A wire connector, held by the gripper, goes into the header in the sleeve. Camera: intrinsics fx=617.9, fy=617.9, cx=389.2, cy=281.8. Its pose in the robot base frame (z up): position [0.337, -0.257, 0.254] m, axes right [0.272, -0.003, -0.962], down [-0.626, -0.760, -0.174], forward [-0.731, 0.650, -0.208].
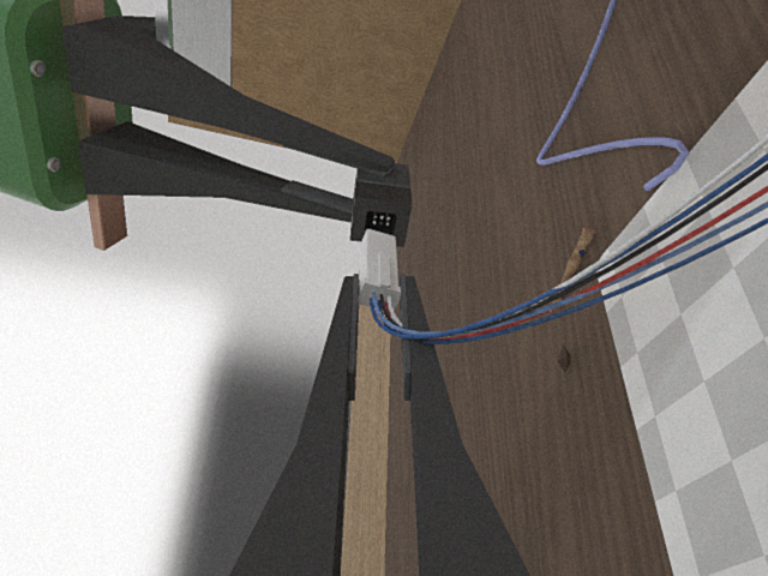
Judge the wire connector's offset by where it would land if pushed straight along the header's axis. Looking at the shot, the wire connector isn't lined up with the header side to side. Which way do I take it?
Right

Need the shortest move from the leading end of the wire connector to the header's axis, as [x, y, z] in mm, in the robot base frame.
[-2.5, -0.7, -1.5]
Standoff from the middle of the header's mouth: 15.8 mm

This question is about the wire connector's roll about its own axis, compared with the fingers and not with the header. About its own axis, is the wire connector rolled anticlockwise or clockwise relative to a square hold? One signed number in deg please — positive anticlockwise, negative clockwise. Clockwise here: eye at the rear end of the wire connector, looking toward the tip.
-19.8

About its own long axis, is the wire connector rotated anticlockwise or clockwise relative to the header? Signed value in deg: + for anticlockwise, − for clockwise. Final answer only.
-11.7
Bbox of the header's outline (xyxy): [363, 210, 397, 234]

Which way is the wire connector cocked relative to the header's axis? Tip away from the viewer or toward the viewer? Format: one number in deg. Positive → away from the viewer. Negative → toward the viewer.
-4.5

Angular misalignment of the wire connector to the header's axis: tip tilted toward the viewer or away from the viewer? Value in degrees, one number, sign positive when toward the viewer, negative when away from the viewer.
4.5
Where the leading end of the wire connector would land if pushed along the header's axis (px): [377, 214]

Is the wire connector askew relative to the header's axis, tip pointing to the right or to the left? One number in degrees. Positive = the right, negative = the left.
-0.9
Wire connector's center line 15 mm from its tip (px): [378, 274]
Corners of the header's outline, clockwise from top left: [366, 210], [397, 214], [393, 234], [363, 231]
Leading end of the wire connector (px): [377, 241]

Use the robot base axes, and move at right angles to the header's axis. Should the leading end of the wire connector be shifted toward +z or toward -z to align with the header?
-z
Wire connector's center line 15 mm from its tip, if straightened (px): [377, 271]

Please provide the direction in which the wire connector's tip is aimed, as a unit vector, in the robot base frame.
[-0.18, 0.98, -0.02]
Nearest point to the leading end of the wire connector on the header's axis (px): [380, 250]
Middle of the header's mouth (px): [380, 222]
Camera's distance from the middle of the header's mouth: 18.7 cm

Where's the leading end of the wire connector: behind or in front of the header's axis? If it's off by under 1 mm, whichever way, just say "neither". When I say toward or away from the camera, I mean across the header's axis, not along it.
In front

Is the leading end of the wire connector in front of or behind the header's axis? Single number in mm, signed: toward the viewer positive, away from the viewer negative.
2.9
